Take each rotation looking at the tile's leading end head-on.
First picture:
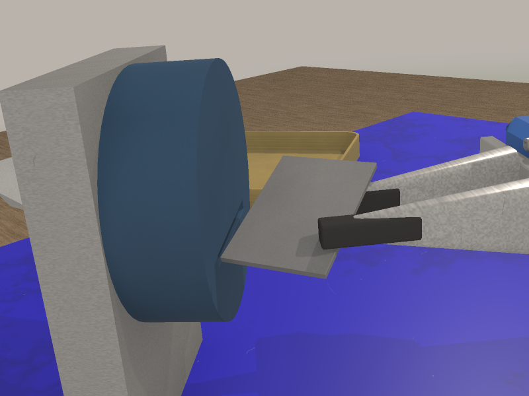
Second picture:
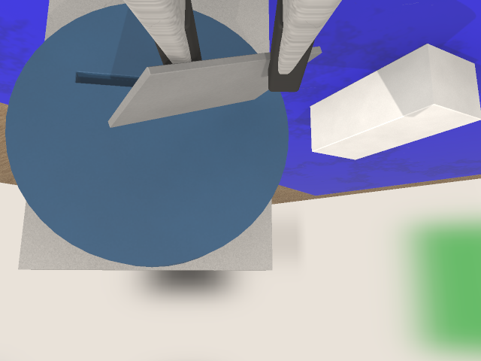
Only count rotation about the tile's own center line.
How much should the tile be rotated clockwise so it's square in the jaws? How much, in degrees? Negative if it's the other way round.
-22
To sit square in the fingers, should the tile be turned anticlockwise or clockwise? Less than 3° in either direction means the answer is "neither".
anticlockwise
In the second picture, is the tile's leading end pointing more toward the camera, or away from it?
away
